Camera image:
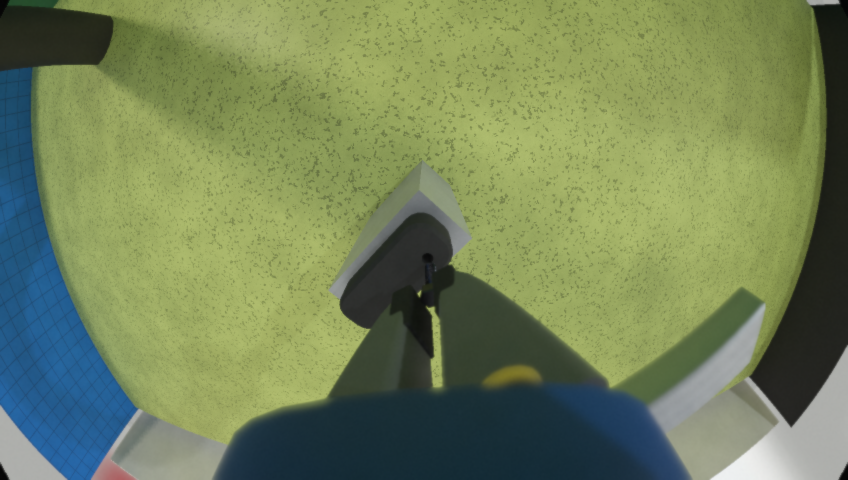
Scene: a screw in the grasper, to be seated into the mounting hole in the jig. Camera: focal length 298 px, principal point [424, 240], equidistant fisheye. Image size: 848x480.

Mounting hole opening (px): [427, 258]
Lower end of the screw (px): [430, 266]
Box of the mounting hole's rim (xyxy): [421, 253, 433, 263]
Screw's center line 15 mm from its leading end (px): [431, 287]
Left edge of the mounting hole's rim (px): [421, 258]
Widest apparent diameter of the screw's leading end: 11 px
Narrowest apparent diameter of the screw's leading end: 10 px
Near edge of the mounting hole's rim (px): [427, 253]
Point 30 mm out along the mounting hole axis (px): [428, 304]
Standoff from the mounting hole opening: 2.4 mm
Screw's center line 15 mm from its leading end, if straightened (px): [431, 287]
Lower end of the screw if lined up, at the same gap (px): [427, 261]
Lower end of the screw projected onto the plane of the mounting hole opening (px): [430, 263]

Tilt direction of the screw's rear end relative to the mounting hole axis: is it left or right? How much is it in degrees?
0°

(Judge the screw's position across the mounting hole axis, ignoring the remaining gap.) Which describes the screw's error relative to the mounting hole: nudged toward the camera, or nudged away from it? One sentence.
It's nudged away from the camera.

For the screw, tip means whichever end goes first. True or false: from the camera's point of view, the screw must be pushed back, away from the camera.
False
